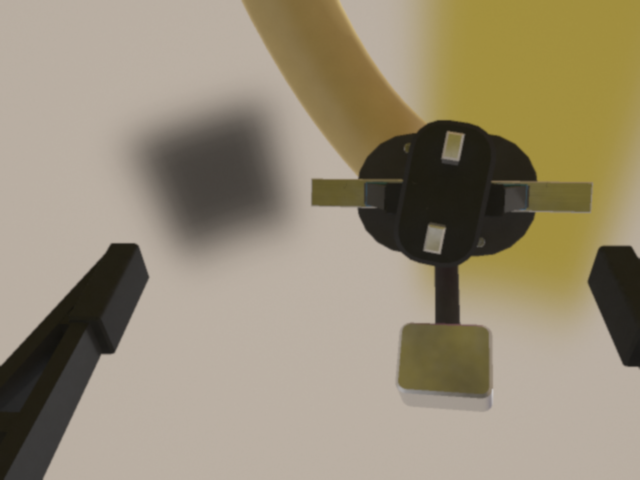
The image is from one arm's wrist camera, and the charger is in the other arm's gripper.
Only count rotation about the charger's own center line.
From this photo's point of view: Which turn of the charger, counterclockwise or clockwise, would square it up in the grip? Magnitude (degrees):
Counterclockwise, 9°
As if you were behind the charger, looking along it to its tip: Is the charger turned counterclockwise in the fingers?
Yes
